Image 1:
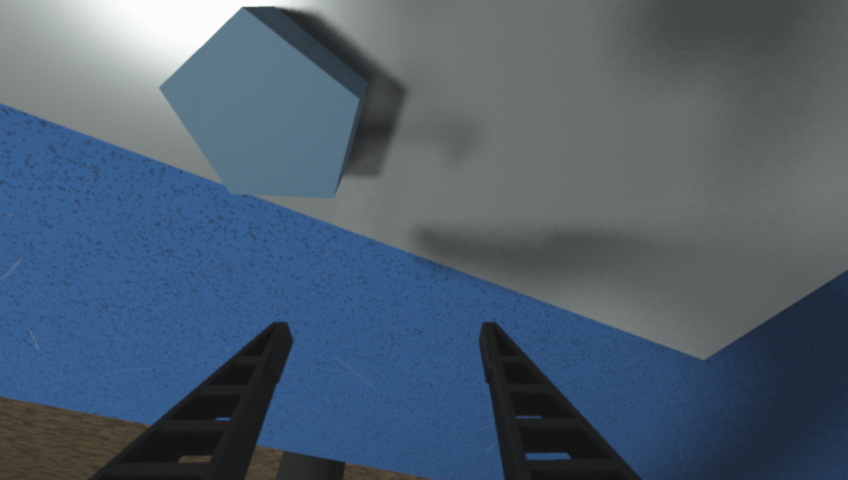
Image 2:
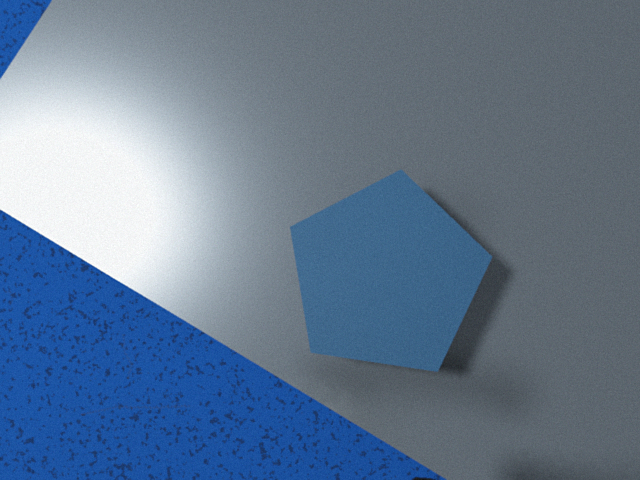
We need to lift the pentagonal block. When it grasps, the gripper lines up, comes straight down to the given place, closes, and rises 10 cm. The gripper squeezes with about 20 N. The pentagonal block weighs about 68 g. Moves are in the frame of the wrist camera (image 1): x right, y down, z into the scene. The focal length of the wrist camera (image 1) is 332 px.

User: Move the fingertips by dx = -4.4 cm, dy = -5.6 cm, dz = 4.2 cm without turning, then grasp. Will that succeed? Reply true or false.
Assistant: false

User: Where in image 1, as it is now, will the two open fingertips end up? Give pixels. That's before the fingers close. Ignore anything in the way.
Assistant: (231, 184) and (369, 186)

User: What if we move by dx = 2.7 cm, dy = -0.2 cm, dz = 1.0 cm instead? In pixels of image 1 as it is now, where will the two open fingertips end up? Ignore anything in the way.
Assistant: (376, 319) and (547, 319)

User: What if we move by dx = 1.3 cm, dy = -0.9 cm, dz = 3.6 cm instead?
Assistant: (353, 289) and (495, 290)

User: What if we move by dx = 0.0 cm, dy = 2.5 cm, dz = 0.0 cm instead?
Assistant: (290, 408) and (479, 407)

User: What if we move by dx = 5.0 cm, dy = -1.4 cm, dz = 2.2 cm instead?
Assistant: (437, 281) and (593, 281)
